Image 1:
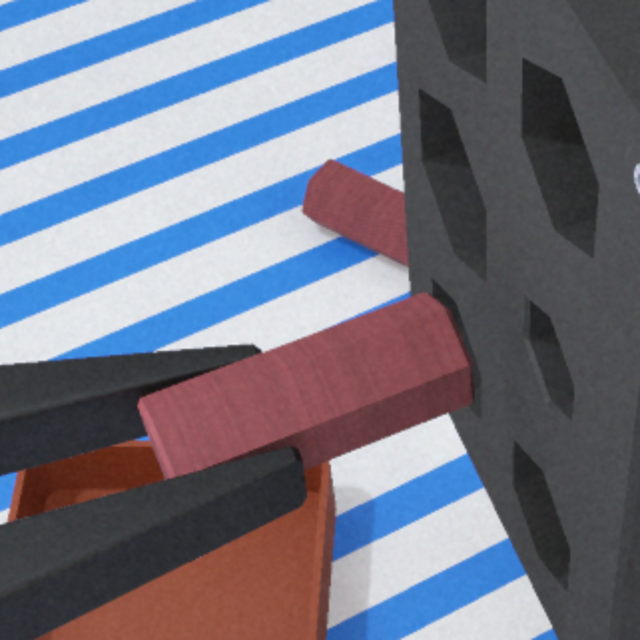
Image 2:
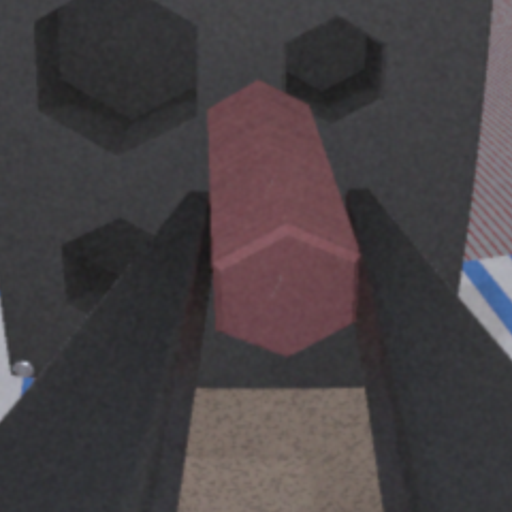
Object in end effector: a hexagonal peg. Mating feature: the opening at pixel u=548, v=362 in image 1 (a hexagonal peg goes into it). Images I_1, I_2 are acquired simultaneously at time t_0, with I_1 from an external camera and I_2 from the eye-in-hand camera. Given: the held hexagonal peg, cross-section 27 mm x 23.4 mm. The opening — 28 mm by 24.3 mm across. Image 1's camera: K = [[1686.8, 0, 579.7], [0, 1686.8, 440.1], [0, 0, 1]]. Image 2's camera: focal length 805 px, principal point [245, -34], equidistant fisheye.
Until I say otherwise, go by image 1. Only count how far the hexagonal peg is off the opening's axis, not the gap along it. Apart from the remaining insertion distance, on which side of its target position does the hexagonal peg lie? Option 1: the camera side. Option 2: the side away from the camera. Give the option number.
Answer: 2
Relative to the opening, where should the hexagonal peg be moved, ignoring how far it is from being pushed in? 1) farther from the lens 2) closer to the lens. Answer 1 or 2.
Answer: 2
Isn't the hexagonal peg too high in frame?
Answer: Yes
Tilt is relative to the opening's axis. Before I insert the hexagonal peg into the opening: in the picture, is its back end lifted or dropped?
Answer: Dropped
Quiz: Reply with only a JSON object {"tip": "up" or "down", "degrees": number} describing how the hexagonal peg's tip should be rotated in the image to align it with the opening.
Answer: {"tip": "down", "degrees": 3}
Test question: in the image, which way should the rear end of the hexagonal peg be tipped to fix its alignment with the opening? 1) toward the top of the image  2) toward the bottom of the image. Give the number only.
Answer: 1
